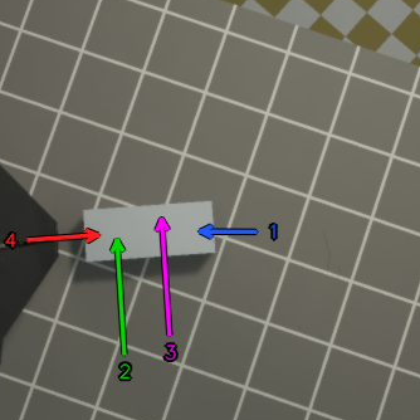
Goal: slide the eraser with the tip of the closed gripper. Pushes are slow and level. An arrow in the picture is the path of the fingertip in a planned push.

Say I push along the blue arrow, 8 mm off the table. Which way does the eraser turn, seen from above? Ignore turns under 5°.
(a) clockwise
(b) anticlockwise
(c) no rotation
c
